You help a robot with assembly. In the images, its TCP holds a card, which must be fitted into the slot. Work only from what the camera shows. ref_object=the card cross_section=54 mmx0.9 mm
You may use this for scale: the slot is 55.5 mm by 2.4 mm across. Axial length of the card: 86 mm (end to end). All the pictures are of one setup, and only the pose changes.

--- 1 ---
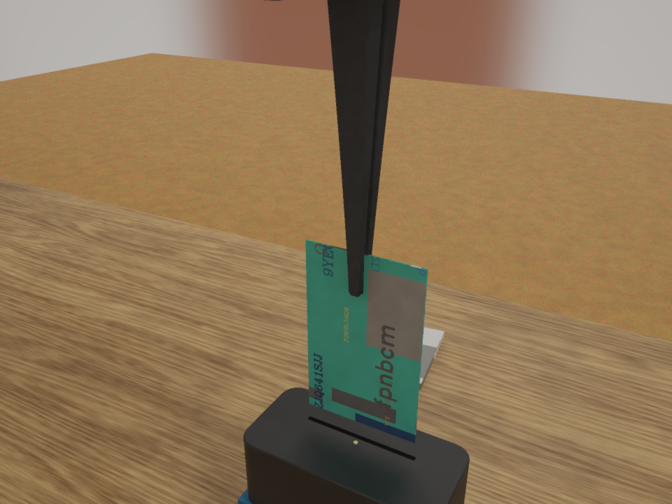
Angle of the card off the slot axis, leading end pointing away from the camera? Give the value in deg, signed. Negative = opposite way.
0
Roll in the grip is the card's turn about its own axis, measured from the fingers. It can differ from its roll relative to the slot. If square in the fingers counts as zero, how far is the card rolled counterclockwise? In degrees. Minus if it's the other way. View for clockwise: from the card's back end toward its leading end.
0
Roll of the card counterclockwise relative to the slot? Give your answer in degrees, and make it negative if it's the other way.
0
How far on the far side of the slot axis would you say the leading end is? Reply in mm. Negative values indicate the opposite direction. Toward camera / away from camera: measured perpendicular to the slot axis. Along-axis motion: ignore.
0.0
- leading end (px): (360, 422)
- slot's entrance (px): (359, 437)
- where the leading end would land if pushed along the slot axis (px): (359, 437)
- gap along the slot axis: 9.0 mm

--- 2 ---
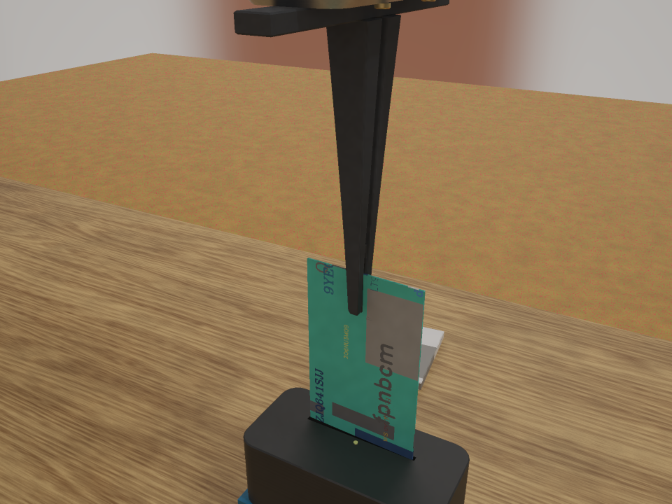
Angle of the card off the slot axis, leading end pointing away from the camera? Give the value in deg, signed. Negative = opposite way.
0
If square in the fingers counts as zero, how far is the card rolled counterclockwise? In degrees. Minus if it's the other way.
0
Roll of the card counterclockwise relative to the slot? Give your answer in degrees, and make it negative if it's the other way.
-2
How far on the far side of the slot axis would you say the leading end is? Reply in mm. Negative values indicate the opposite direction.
0.0
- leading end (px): (359, 437)
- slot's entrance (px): (359, 437)
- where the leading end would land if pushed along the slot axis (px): (359, 437)
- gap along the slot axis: 0.1 mm

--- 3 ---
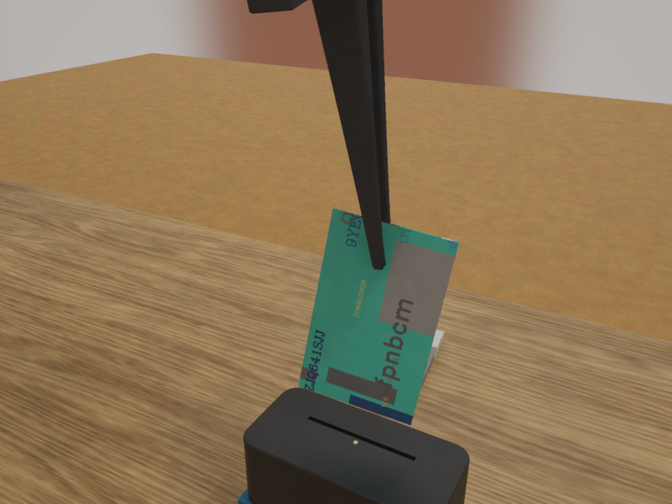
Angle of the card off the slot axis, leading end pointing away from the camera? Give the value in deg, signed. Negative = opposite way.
-8
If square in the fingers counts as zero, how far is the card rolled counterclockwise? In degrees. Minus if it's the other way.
-2
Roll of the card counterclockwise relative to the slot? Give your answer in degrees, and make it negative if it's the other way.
10
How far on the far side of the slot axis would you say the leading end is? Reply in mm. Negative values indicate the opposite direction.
0.5
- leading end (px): (353, 405)
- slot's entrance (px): (359, 437)
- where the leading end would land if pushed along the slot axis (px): (352, 436)
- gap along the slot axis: 18.5 mm
